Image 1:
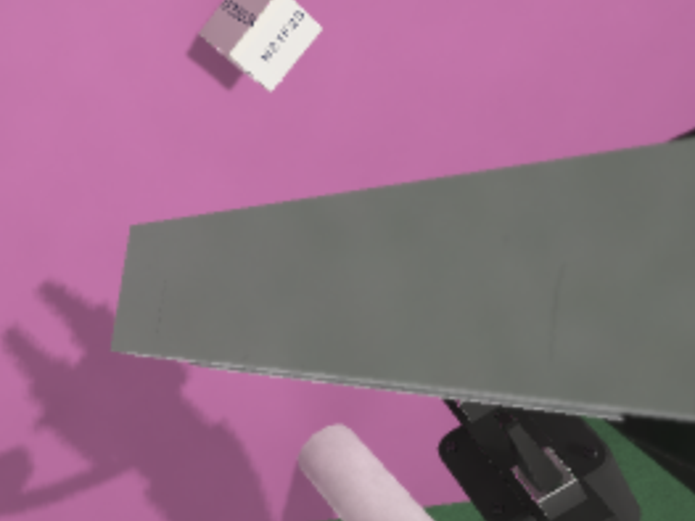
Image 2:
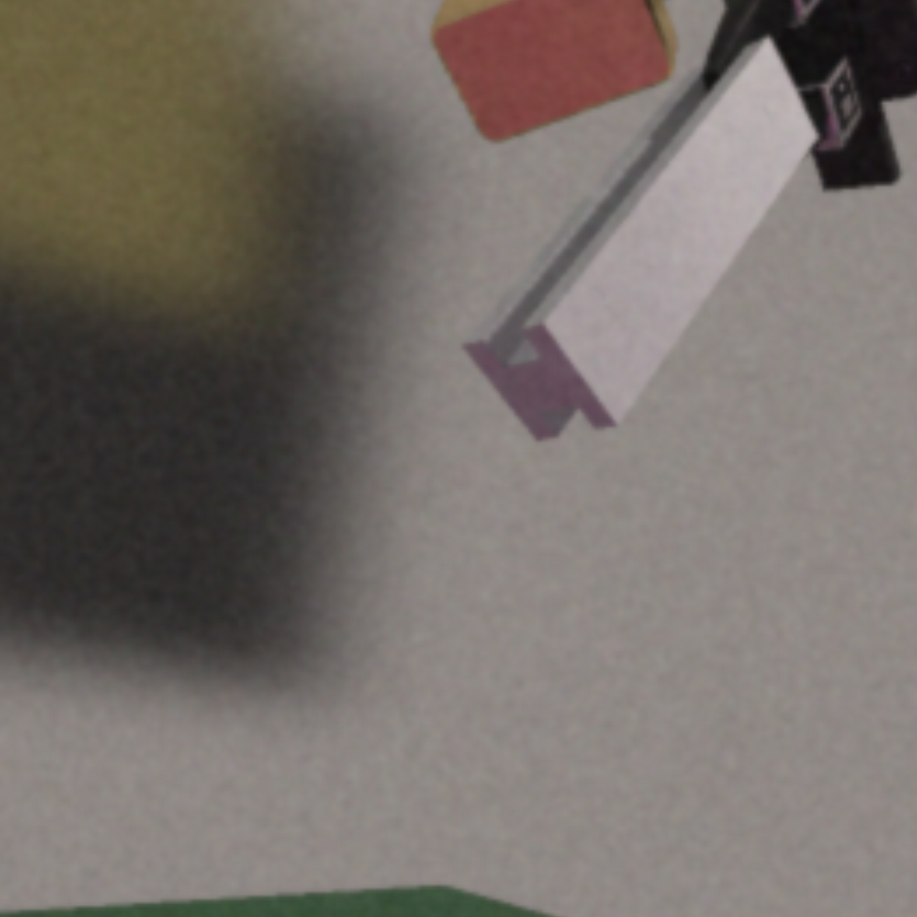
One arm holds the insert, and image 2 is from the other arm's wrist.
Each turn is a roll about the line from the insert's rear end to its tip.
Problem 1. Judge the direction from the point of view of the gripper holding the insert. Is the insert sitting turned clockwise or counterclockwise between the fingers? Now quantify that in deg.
Clockwise, 10.4 deg
